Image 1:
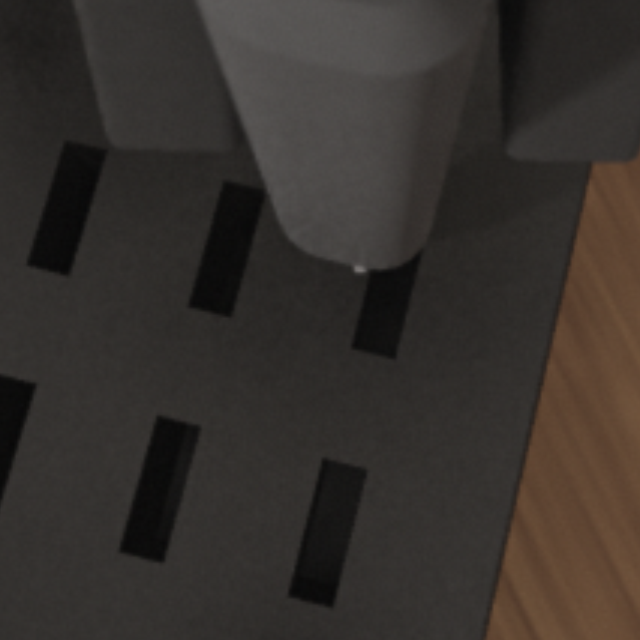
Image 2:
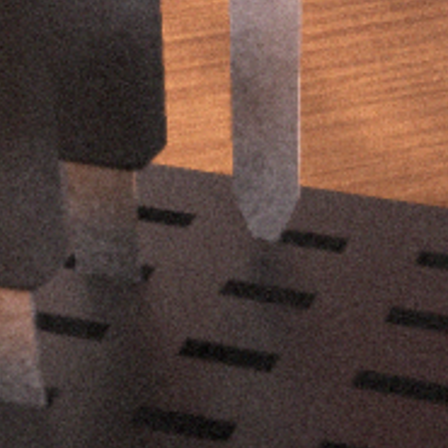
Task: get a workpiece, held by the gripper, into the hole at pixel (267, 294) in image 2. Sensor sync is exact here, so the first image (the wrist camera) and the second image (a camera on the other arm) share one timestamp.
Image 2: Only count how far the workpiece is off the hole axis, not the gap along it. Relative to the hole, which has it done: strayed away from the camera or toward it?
away
